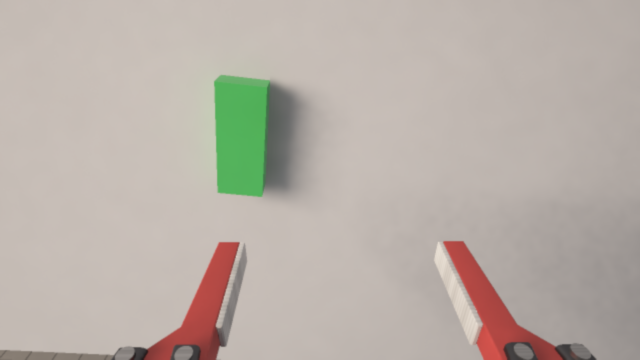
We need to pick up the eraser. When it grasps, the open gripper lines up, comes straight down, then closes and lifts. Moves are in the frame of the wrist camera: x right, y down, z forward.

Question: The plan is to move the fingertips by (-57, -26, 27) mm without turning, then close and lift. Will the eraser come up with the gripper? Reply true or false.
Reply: false

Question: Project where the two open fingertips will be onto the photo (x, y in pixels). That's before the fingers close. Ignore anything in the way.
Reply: (136, 183) and (294, 182)

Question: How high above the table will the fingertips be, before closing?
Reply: 25 mm

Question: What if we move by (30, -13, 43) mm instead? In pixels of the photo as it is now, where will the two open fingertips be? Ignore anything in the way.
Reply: (321, 208) and (465, 208)

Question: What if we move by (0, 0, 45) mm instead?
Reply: (264, 233) and (407, 233)
